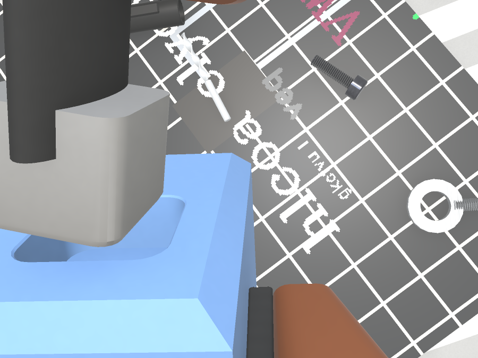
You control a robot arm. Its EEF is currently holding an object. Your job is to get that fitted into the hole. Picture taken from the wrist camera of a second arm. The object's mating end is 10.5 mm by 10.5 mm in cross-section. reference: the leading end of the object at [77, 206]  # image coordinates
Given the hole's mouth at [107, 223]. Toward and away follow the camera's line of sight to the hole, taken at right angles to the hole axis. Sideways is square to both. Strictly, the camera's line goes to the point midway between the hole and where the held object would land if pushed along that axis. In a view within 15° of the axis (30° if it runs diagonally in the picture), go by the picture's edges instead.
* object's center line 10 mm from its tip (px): [77, 72]
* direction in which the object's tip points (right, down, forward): [-0.13, 0.93, 0.33]
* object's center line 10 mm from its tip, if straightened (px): [53, 71]

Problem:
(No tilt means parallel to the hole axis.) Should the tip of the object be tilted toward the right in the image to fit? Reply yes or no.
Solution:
yes

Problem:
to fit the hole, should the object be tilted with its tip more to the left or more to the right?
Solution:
right

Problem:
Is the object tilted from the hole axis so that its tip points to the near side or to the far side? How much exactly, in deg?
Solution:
4° to the far side

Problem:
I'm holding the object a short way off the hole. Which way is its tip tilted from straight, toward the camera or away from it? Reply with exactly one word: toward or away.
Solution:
away

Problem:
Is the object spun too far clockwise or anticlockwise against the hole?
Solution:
clockwise

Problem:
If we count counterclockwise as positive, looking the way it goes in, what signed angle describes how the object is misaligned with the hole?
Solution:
-7°

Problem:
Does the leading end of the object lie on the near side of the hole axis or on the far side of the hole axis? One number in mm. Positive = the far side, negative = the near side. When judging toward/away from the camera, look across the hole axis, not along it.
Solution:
-3.7

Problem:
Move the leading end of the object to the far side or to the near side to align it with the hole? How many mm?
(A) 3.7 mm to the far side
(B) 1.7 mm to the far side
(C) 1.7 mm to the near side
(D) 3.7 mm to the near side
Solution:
A

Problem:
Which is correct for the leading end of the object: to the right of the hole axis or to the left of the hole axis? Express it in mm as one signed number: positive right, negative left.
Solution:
-2.0

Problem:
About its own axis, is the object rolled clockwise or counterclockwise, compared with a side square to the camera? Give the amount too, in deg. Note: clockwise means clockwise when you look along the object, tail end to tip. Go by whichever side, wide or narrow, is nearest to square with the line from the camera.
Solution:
28° clockwise
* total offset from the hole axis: 4.2 mm
